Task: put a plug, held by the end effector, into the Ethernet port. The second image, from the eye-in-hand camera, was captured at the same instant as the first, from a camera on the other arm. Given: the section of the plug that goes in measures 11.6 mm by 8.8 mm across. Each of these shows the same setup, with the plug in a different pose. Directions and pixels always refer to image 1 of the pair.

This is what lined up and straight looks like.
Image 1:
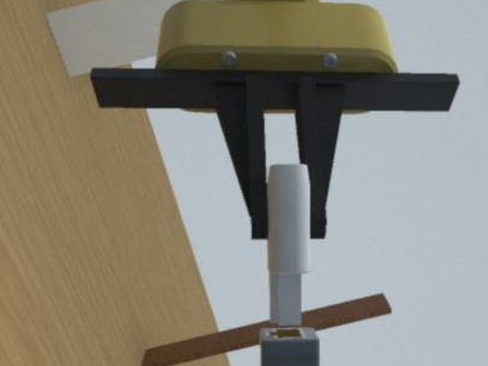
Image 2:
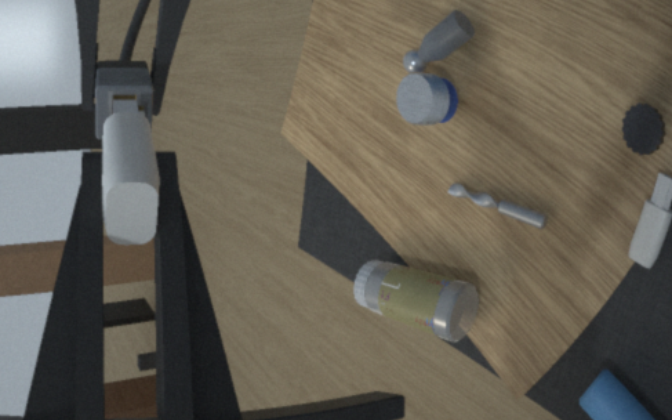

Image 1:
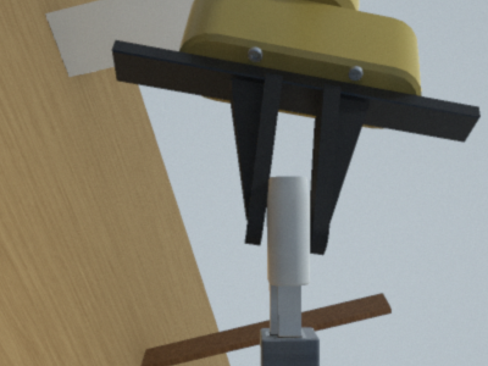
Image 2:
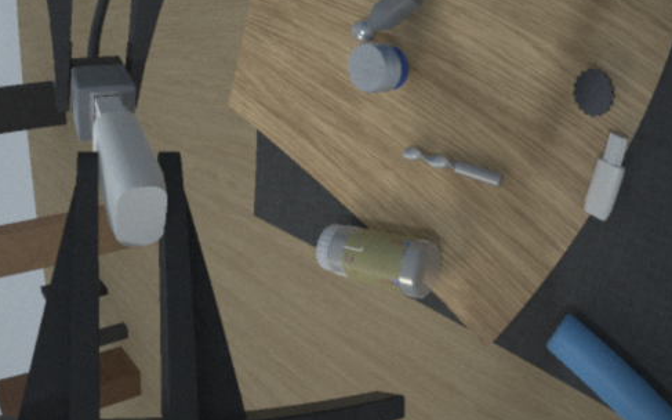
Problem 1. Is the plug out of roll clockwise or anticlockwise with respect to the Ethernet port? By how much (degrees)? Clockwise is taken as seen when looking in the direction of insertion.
0°
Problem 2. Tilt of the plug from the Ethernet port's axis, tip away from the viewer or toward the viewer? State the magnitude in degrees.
0°
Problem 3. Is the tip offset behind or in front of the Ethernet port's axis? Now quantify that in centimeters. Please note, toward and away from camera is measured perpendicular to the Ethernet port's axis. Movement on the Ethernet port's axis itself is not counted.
0.00 cm
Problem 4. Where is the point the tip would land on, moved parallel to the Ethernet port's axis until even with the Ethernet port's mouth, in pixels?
(288, 333)
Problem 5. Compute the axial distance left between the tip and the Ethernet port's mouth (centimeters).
0.02

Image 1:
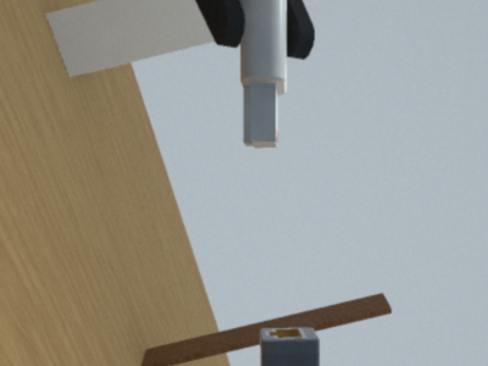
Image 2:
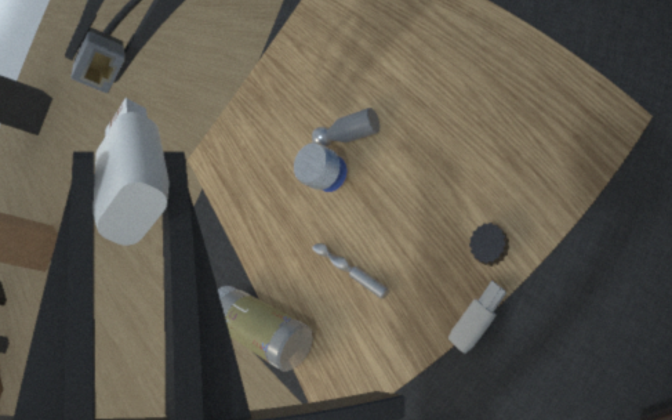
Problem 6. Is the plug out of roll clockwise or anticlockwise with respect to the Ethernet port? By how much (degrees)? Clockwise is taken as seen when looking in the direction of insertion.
5° clockwise
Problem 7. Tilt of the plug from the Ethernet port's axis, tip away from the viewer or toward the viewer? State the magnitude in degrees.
0°
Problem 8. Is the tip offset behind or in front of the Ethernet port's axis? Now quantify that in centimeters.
0.73 cm in front
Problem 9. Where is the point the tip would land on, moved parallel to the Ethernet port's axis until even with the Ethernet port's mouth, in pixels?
(266, 338)
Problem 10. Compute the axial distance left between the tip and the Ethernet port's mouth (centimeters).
5.39
